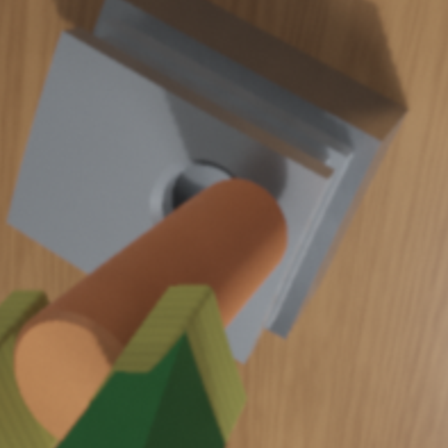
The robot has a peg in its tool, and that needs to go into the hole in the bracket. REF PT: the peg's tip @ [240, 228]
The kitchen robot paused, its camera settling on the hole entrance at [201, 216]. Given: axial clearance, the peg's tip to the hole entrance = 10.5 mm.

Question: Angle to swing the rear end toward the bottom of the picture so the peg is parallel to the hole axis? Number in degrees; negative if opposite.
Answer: 2.1

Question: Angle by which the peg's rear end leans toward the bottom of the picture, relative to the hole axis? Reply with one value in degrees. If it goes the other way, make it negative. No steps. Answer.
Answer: -2.1

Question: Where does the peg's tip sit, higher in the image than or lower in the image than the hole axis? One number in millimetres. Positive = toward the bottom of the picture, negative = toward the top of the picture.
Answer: -1

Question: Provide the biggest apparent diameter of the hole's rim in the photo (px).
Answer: 99

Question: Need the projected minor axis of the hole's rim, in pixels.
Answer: 84

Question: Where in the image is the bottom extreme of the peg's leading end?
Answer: [246, 273]

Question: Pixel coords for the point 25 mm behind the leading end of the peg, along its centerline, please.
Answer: [192, 273]

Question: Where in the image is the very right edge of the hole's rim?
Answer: [246, 215]

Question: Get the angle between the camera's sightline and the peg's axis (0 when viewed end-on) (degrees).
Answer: 27.5

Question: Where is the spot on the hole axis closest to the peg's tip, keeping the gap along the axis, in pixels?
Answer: [181, 233]

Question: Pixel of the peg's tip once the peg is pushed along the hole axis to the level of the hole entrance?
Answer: [257, 211]

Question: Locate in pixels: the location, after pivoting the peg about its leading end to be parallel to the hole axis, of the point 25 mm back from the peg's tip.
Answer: [191, 278]

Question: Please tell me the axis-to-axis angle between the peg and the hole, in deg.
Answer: 2.2
